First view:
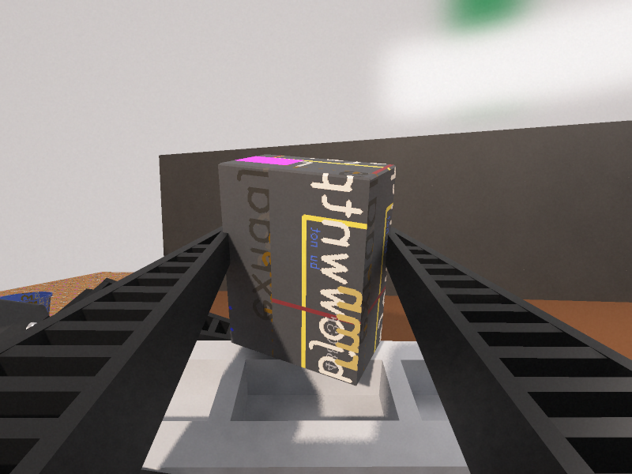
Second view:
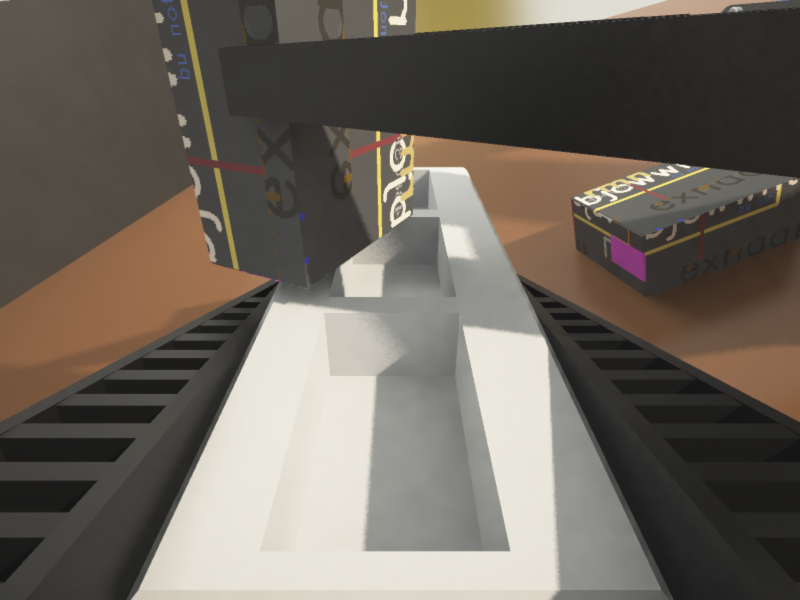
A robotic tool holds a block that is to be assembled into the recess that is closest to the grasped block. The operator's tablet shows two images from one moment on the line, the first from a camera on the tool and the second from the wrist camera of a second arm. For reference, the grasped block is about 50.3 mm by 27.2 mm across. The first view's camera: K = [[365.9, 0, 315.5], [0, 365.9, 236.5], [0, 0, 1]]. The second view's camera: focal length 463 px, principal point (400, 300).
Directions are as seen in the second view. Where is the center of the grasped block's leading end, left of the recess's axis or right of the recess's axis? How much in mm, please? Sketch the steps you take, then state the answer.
Leading end at (323, 237), recess at (393, 249)
Gap along the axis ≈ 4.6 mm
Pushed straight in, it lands at (325, 254)
Its miss has a component of 68.6 px left
Scale that way ≈ 3.75 px/mm
Offset = 68.6 / 3.75 = 18.3 mm
=> 18.3 mm left
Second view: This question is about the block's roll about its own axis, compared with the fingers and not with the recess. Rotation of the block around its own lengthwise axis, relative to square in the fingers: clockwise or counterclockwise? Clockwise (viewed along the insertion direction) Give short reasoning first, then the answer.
Across its leading end, its midline runs from (284, 229) to (366, 246)
Square in the fingers, that would run from (273, 237) to (373, 237)
So it's rolled about 27° clockwise
=> Clockwise
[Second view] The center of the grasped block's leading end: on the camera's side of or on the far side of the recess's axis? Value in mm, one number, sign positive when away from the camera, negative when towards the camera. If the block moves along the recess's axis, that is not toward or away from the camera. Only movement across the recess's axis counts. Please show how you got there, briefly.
The second view: leading end at (323, 237), recess at (393, 249)
The first view: leading end at (306, 342), recess at (314, 386)
Let g be the gap along the axis, d the offset away from the second view's camera, and s the offset to the right in the second view
s ≈ -18.3 mm
In the second view it looks 3.2 mm out along the axis: 0.91 g + 0.4 d + 0.03 s = 3.2
In the first view it looks -3.4 mm across the axis (right is positive): 0.99 d + 0.12 s = -3.4
Solving: g = 4.7 mm, d = -1.2 mm
=> -1.2
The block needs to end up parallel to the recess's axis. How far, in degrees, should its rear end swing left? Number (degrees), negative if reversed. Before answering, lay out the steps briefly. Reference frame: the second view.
Leading end at (323, 237)
50 mm back along its center line: (303, 11)
If it were straight, that would be at (303, 11)
The difference has a component of 0.0 px left
At about 4.91 px/mm, that's 0.0 / 4.91 = 0.0 mm
Its rear end leans asin(0.0 / 50) = 0° that way
=> 0
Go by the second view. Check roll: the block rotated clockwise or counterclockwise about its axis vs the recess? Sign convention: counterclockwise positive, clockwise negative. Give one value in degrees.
-27
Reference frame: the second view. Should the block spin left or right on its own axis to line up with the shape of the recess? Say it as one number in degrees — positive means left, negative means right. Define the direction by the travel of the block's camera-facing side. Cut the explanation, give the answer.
-27
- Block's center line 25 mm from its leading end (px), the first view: (307, 284)
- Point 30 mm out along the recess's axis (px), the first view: (316, 309)
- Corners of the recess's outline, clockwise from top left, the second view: (350, 216), (439, 216), (456, 296), (328, 296)
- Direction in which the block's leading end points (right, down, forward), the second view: [0.00, 0.87, 0.50]
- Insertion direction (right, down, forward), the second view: [0.00, 0.87, 0.50]
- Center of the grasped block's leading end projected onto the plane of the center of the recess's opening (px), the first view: (306, 353)
